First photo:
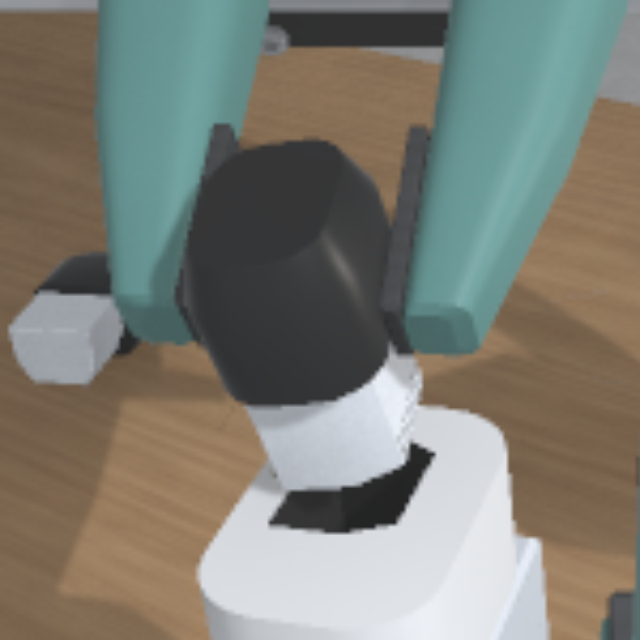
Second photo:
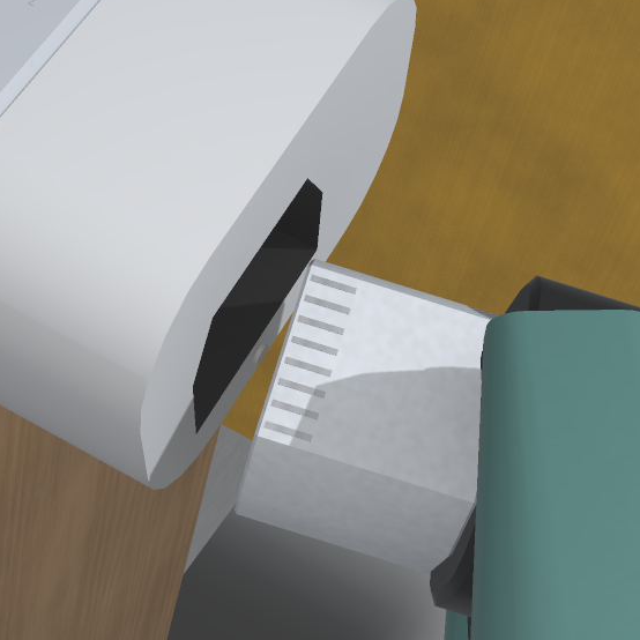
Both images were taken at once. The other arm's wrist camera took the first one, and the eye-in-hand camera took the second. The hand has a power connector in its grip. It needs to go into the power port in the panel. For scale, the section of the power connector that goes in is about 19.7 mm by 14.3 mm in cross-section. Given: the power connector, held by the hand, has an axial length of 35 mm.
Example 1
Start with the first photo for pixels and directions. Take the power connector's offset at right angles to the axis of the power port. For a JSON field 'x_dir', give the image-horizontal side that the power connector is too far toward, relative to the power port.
right

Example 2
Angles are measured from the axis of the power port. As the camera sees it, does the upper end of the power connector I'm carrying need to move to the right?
Yes

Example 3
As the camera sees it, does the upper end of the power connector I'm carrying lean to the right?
No

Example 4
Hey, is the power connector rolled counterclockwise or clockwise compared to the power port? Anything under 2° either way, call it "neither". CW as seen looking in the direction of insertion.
counterclockwise

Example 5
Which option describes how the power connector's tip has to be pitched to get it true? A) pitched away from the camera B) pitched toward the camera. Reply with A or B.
B

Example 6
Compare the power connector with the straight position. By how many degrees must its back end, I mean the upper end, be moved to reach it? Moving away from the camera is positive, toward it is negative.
+10°

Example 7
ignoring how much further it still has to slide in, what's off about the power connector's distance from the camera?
it's too far

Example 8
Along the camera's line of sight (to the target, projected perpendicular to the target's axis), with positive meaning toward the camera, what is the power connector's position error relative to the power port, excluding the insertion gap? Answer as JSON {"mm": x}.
{"mm": -5.1}

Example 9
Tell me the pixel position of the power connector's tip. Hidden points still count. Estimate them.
(357, 426)

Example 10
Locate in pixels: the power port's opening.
(357, 481)

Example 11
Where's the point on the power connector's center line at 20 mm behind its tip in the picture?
(308, 305)

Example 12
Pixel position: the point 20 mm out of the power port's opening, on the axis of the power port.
(336, 337)

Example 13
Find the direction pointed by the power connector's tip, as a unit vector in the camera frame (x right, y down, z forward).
[0.25, 0.70, 0.67]

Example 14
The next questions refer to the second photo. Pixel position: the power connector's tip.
(275, 375)

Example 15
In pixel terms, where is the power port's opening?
(260, 294)

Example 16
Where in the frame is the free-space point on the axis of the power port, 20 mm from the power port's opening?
(485, 409)

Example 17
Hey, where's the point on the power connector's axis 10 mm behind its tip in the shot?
(397, 413)

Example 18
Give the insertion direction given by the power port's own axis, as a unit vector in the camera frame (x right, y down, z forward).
[-0.88, -0.44, 0.20]

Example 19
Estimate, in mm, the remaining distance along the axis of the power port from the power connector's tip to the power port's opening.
4.3 mm

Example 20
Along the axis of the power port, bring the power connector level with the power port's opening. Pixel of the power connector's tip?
(227, 350)

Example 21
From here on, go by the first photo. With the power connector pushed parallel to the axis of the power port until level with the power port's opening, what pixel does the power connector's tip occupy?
(362, 456)
